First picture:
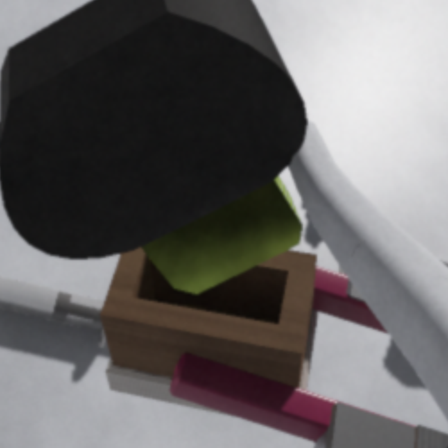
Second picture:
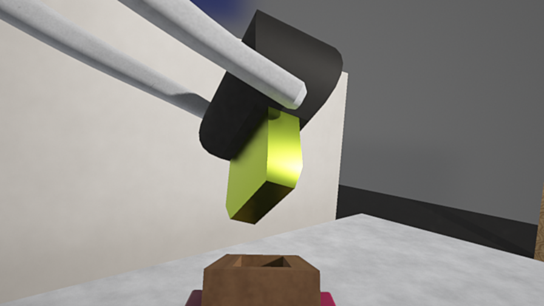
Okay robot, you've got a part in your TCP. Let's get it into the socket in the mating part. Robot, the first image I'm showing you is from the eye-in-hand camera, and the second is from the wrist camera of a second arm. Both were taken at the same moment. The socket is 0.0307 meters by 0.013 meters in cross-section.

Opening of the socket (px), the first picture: (210, 284)
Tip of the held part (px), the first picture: (243, 255)
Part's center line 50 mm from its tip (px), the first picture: (112, 72)
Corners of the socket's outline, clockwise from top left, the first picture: (147, 246), (288, 270), (278, 324), (131, 297)
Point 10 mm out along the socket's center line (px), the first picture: (208, 256)
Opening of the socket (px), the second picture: (262, 260)
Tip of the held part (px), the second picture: (259, 205)
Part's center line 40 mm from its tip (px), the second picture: (262, 97)
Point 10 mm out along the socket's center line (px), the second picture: (263, 221)
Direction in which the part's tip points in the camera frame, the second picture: [0.00, 0.78, -0.62]
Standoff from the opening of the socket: 13.9 mm
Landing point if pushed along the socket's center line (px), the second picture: (258, 263)
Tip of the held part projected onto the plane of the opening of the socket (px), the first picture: (243, 293)
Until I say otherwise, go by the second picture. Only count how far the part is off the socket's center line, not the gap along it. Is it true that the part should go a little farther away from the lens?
Yes
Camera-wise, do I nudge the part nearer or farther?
farther
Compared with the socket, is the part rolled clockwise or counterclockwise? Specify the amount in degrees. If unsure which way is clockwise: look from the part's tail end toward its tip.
Counterclockwise, 25.8°
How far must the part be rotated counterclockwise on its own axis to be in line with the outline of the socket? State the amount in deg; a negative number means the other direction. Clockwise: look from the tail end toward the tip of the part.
-25.8
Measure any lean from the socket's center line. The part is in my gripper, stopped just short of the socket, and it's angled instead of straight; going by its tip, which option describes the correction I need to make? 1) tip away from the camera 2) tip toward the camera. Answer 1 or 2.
1
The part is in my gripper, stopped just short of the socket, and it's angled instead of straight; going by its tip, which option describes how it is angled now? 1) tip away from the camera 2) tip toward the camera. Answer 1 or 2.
2
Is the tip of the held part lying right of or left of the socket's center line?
Left
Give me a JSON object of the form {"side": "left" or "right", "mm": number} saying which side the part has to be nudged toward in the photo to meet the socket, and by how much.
{"side": "right", "mm": 1.0}
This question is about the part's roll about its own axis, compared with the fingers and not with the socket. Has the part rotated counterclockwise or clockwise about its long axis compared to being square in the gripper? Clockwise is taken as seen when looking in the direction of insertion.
Counterclockwise
